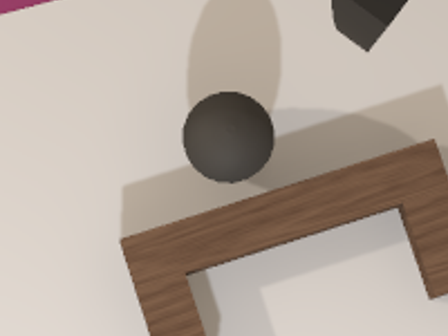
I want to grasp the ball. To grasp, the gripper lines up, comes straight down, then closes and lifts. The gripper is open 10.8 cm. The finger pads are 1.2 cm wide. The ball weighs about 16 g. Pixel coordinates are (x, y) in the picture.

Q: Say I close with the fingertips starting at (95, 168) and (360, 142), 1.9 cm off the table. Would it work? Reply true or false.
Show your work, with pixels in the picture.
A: Way in: clear.
The fingers overlap it by 1.8 cm from their tips.
Width at the pads: 3.6 cm
Once gripped, the pads press on it about 10° from head-on.
Weight: about 16 g
Center of mass: (228, 137), 0.8 cm horizontally from the middle of where it's gripped
The pads can hold that.
Answer: true
